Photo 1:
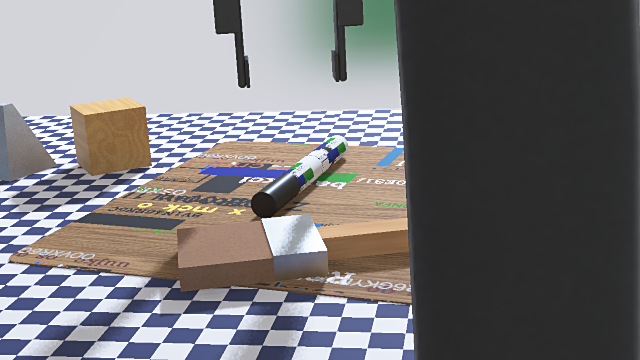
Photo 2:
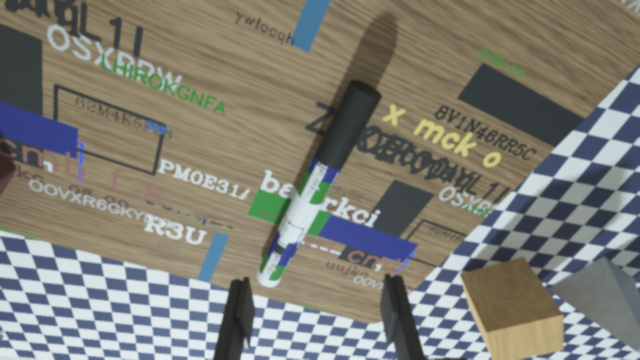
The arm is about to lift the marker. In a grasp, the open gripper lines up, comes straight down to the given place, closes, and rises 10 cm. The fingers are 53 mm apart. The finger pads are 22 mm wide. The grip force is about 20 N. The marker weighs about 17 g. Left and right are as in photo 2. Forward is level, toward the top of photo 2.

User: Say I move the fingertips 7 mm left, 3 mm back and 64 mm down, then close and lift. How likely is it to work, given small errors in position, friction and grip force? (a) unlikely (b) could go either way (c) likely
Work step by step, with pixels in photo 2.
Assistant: Open fingertips: [257, 200] and [350, 199]
Their height above the table: 4 mm
Way in: clear.
The fingers overlap it by 12 mm from their tips.
Width at the pads: 25 mm
Once gripped, the pads press on it head-on.
Weight: about 17 g
Center of mass: [307, 200], 3 mm horizontally from the middle of where it's gripped
The pads can hold that.
Answer: c

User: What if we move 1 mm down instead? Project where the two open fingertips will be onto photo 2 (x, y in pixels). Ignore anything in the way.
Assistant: [253, 291] and [381, 288]

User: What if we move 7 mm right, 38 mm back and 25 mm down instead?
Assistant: [281, 297] and [379, 294]

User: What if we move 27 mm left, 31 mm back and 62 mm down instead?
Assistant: [229, 238] and [315, 236]

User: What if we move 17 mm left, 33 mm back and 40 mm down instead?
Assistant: [239, 268] and [333, 266]

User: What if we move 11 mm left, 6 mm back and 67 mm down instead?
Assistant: [251, 201] and [341, 199]

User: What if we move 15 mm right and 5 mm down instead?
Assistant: [288, 283] and [413, 280]

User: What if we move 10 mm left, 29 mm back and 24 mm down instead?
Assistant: [247, 288] and [349, 286]

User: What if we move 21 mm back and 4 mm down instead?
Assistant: [259, 313] and [375, 310]
